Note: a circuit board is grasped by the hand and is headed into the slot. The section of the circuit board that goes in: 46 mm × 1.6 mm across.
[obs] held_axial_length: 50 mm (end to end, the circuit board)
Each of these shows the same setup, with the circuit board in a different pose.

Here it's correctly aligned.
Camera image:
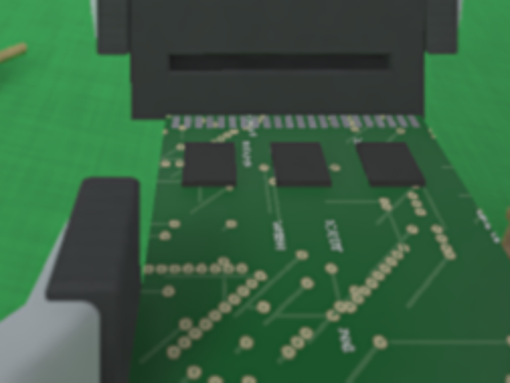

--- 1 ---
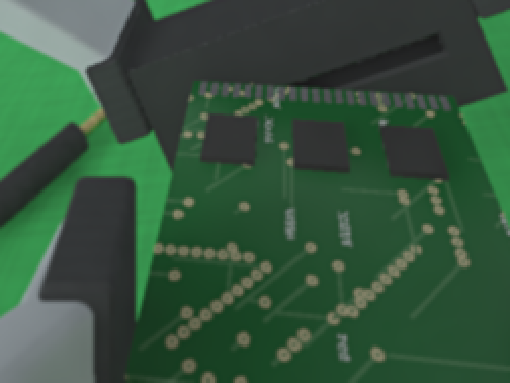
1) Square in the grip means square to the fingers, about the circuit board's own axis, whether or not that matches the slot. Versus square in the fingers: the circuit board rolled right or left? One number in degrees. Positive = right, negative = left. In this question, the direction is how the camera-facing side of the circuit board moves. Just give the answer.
-1
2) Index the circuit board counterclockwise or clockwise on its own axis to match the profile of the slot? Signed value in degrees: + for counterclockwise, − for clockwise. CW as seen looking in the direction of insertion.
23
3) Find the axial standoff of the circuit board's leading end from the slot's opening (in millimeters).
2.0 mm

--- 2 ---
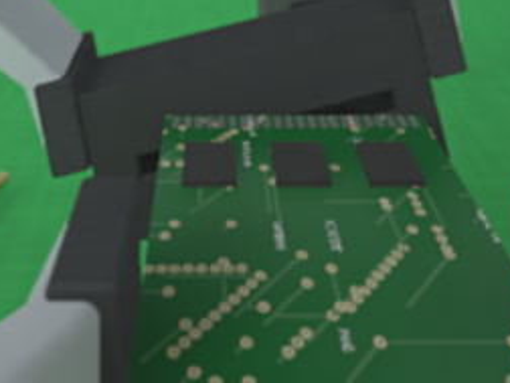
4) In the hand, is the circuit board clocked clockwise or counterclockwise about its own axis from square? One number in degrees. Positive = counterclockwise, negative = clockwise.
0
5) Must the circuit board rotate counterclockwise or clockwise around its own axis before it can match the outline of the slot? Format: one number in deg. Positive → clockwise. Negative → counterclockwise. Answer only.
-13
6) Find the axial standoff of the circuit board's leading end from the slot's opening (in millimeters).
1.4 mm
